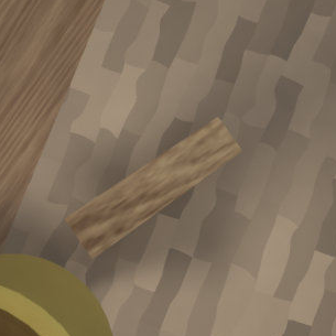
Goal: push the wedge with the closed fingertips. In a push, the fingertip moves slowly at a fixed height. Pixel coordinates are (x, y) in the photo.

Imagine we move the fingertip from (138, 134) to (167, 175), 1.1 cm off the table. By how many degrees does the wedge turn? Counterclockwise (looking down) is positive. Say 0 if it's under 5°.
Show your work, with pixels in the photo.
In the photo, it goes mostly down.
The center of mass is at (139, 197).
The push's line passes right of the center of mass.
Pushing down, right of the center of mass, turns it clockwise.
Answer: -25
